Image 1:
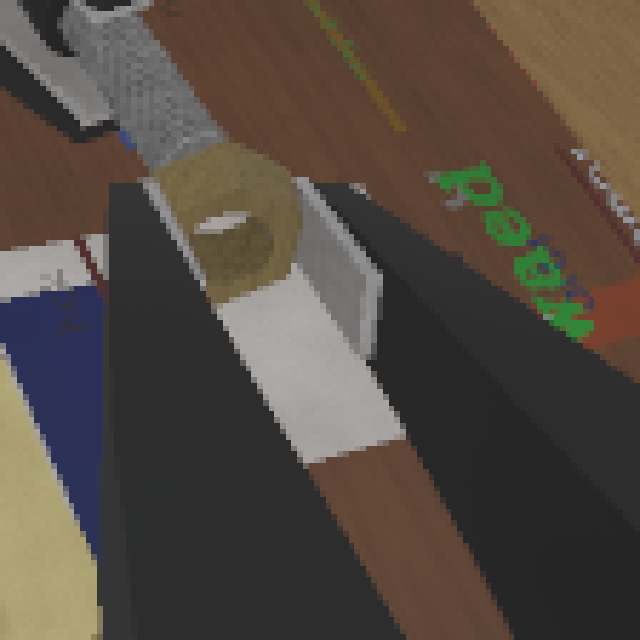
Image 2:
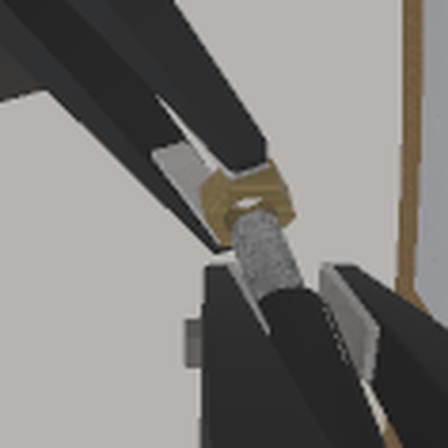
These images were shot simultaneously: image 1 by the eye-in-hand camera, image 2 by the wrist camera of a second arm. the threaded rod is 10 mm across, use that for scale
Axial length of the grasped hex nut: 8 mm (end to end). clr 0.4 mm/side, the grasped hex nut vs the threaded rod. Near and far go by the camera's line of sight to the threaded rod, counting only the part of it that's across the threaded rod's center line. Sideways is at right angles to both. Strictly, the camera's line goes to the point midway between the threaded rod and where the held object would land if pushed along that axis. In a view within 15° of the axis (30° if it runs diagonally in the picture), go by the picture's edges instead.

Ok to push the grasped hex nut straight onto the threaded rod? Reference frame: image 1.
No. Tilt the grasped hex nut's tail end 14° right and 11° farther from the camera, pivoting on its leading end. Then push it straight on.
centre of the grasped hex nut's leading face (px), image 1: (216, 198)
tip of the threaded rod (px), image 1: (195, 166)
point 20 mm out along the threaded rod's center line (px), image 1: (272, 283)
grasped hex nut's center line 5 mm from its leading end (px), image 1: (223, 227)
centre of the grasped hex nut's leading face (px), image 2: (250, 218)
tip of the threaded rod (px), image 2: (255, 232)
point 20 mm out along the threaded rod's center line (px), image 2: (238, 186)
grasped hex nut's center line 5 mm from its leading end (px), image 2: (246, 200)
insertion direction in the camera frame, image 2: [0.00, 0.48, -0.88]
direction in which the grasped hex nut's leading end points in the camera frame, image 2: [0.03, 0.71, -0.70]
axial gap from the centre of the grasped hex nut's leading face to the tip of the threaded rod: 0.006 m
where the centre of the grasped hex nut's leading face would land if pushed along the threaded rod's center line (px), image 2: (255, 232)
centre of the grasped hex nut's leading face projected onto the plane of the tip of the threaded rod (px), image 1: (194, 166)
